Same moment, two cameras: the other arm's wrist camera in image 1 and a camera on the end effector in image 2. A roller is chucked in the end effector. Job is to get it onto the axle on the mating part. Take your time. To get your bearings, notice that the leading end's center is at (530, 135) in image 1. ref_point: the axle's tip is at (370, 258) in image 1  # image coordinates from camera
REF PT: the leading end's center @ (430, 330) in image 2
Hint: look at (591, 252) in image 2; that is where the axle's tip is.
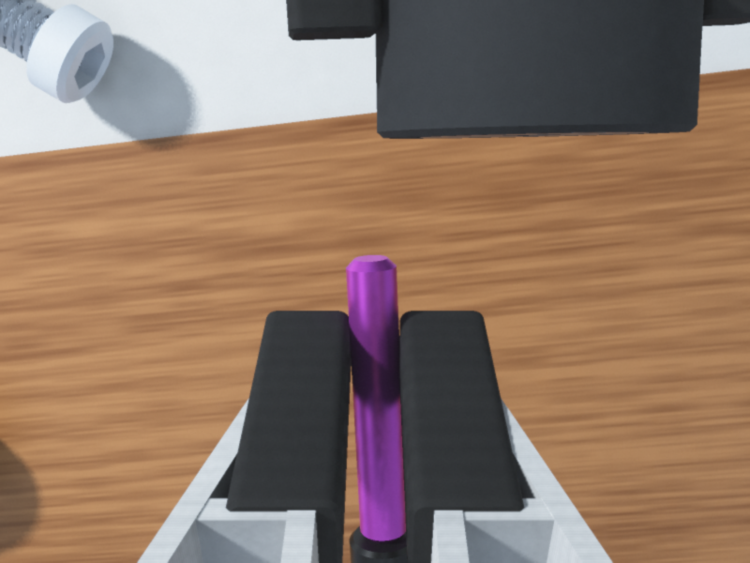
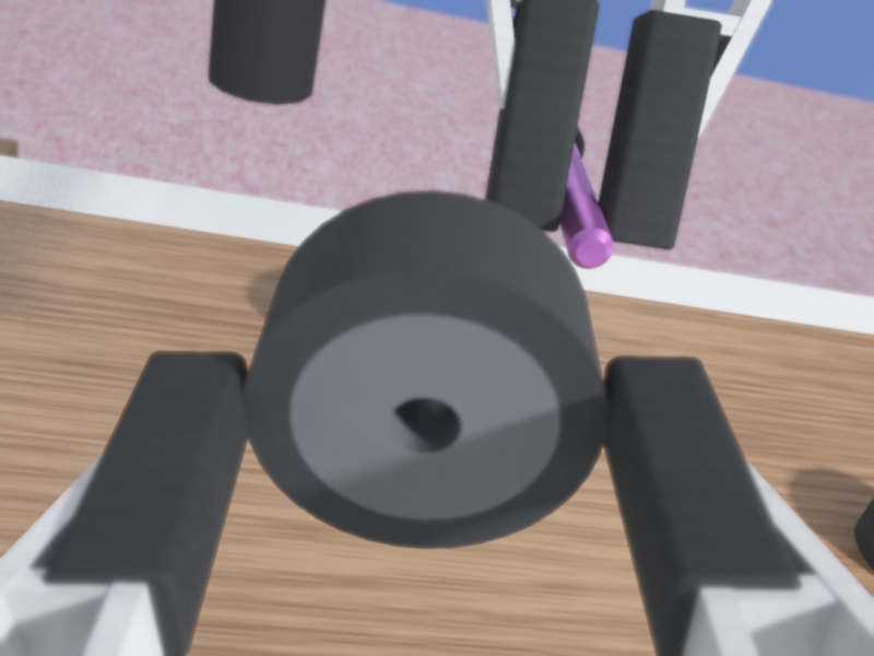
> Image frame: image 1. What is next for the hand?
Tilt the roller's back end 3 degrees to the near side, pivoting on its leading end. Move the roller 22 mm left and 9 mm to the near side. Then guide it straight on.
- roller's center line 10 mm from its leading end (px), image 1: (531, 59)
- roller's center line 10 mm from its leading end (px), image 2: (427, 377)
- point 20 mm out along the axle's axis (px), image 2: (616, 326)
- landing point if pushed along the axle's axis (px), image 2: (430, 277)
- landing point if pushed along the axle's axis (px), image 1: (530, 241)

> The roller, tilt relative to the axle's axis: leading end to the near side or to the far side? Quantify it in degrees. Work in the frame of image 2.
2 degrees to the near side

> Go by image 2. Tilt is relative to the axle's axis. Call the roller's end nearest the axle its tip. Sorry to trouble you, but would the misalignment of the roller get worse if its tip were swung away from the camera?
No
